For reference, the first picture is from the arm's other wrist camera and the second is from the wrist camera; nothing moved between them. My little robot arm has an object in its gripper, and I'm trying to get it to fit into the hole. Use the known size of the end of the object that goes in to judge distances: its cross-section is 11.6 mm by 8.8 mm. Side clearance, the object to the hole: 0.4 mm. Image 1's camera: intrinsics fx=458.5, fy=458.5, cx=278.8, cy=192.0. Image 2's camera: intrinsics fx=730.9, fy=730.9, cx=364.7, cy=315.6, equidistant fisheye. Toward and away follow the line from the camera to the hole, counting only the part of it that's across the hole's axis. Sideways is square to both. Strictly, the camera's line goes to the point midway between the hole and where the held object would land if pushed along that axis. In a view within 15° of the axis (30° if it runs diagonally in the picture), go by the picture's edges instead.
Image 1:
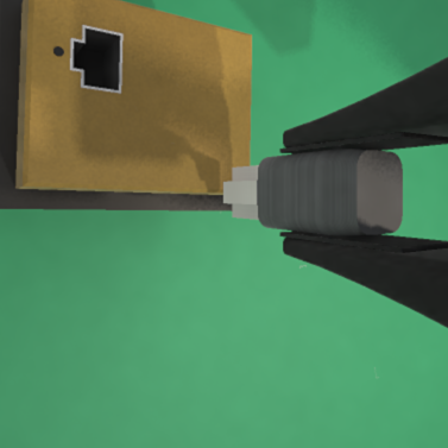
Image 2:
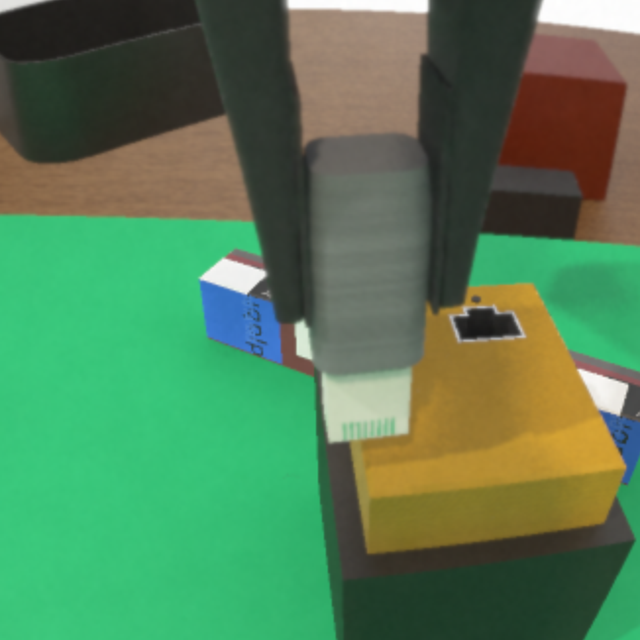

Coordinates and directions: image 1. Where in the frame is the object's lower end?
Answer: (243, 192)

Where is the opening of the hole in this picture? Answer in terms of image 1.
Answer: (102, 59)

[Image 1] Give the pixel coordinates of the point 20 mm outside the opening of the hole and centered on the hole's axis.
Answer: (129, 31)

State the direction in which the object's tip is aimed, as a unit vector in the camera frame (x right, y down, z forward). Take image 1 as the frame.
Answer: [-0.57, 0.00, 0.82]

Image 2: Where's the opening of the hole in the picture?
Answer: (486, 326)

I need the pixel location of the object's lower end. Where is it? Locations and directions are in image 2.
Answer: (365, 423)

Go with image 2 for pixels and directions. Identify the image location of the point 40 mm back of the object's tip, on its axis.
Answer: (365, 180)

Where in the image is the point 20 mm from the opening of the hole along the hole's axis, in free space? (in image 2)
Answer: (499, 238)

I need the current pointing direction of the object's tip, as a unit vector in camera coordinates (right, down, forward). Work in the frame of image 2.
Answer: [0.00, 0.79, 0.61]

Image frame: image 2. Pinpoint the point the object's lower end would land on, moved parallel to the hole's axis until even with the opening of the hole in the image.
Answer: (364, 460)

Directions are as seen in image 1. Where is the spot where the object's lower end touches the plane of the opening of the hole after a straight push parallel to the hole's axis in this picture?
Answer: (227, 193)

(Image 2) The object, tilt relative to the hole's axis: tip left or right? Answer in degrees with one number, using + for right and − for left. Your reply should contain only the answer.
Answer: 1

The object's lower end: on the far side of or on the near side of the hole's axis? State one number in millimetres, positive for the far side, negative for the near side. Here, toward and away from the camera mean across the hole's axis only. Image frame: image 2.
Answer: -37.4

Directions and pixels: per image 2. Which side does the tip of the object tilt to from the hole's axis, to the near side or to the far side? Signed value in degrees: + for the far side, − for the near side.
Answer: 1
